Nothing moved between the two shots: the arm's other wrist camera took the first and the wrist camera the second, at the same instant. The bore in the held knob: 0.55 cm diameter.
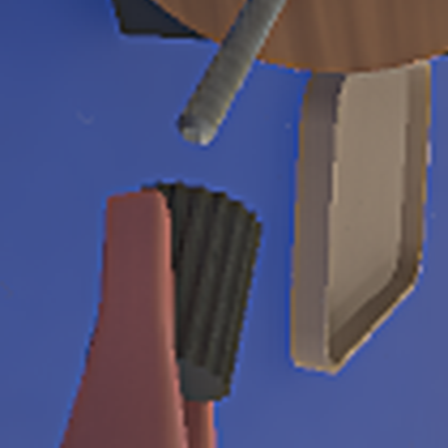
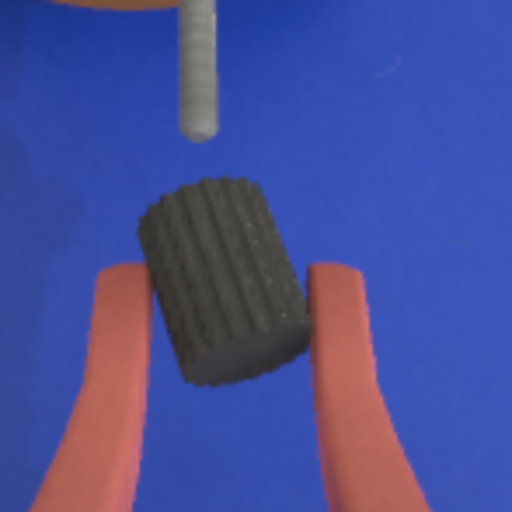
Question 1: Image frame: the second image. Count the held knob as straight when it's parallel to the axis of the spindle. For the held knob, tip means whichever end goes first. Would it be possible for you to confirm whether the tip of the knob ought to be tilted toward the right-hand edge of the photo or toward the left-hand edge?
It ought to be tilted toward the right-hand edge.
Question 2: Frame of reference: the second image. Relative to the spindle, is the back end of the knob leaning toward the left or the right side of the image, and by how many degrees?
Toward the right side, 16 degrees
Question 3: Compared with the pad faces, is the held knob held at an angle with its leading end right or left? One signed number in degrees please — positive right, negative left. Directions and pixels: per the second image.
-18
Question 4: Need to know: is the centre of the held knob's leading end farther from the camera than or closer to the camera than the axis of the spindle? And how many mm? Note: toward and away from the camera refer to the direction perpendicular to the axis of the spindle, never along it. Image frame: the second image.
Closer, 6.0 mm
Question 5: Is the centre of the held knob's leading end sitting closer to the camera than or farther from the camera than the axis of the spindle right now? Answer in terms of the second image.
Closer
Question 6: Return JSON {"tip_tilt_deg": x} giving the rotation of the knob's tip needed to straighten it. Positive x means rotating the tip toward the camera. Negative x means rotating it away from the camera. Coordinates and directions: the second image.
{"tip_tilt_deg": 5}
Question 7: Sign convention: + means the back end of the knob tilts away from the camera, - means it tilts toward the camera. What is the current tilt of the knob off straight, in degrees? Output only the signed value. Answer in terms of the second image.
-5
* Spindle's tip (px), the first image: (191, 135)
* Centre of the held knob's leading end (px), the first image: (196, 215)
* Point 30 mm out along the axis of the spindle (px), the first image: (92, 315)
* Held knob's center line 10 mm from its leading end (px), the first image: (176, 294)
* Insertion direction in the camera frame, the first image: [0.38, -0.59, 0.71]
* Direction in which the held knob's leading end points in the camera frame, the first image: [0.24, -0.79, 0.56]
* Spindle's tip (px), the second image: (199, 137)
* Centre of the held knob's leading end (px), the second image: (199, 213)
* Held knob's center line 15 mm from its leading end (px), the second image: (238, 323)
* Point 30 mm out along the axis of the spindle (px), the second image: (203, 359)
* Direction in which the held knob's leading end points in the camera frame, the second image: [-0.31, -0.75, 0.59]
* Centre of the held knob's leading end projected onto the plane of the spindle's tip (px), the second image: (198, 115)
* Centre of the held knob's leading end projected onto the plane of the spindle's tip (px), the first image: (234, 139)
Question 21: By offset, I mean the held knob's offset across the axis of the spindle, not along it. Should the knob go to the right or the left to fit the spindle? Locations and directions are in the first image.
It should go to the left.
